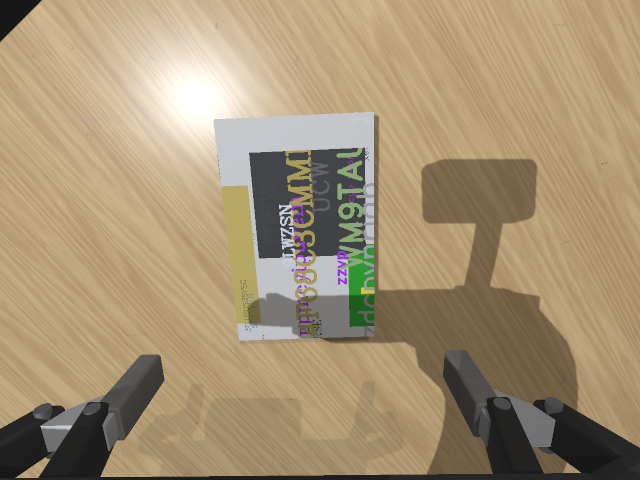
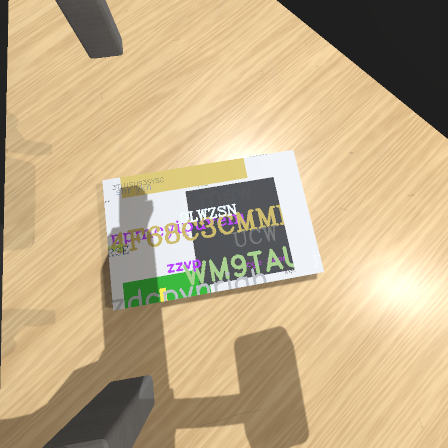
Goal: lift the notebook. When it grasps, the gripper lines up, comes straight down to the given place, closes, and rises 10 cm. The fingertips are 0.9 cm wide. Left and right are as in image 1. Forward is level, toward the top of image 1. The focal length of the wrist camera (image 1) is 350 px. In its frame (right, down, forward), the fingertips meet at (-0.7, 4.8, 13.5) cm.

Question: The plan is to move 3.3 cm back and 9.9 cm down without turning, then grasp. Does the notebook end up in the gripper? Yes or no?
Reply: Yes

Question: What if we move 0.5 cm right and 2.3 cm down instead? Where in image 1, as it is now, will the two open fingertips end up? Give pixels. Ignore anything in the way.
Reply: (197, 336) and (437, 332)

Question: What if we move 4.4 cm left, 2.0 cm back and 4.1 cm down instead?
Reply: (118, 351) and (327, 348)

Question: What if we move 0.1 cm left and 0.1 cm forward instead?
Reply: (160, 366) and (440, 362)
